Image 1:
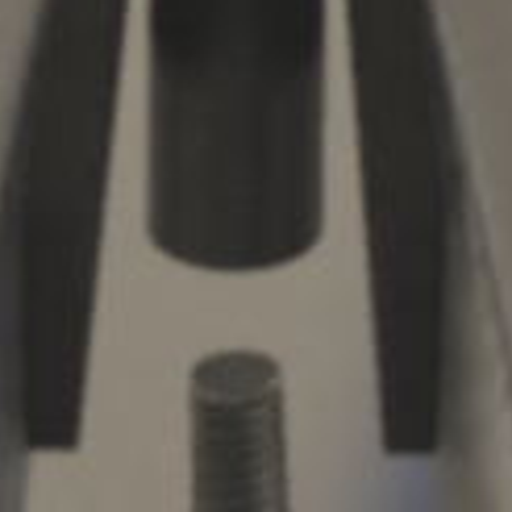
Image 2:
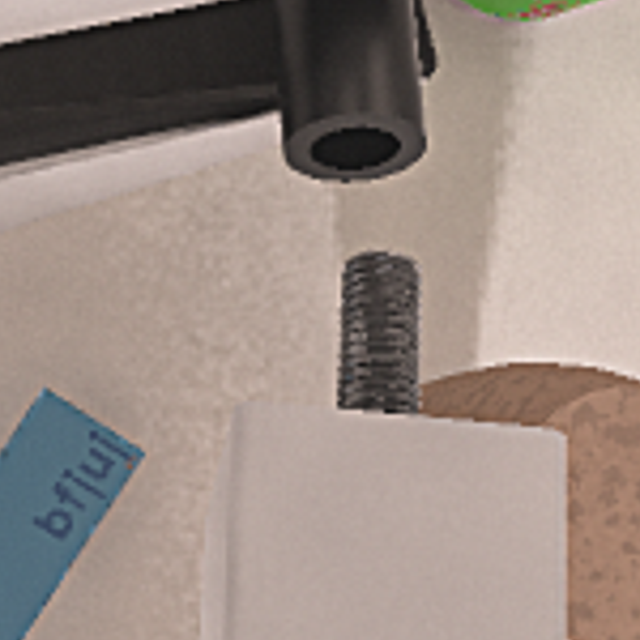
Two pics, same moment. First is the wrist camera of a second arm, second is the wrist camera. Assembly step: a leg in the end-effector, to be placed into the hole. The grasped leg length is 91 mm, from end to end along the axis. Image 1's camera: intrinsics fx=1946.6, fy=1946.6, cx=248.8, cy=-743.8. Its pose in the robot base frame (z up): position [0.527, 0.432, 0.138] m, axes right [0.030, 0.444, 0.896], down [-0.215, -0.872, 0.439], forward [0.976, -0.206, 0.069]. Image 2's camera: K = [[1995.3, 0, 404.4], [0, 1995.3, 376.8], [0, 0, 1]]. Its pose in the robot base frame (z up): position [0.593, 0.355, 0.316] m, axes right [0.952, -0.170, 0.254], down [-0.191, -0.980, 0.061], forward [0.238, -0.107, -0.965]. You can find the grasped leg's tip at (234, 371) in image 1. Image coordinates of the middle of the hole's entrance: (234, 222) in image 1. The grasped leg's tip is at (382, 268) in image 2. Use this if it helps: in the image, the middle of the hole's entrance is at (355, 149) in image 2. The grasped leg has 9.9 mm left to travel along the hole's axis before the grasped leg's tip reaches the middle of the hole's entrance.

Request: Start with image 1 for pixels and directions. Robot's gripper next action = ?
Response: Swing the leg's rear end 4° left and 7° farther from the camera, pivoting on its tip. Shift the leg 1.2 mm closer to the camera. Then push it straight in.
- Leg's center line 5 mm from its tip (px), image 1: (238, 457)
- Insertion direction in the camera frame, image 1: [0.01, -1.00, -0.03]
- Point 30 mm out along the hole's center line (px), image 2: (387, 534)
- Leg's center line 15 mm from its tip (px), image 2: (376, 456)
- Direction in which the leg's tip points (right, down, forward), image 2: [0.02, -0.90, 0.44]
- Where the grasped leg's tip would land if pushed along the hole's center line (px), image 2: (371, 148)
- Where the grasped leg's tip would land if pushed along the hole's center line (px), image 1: (237, 212)

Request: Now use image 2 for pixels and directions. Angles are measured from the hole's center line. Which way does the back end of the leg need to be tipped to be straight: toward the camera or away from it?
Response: The back end needs to be tipped away from the camera.

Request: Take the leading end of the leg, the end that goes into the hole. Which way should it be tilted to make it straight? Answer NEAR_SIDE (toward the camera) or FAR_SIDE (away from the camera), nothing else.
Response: NEAR_SIDE

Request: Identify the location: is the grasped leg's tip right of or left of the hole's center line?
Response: Right
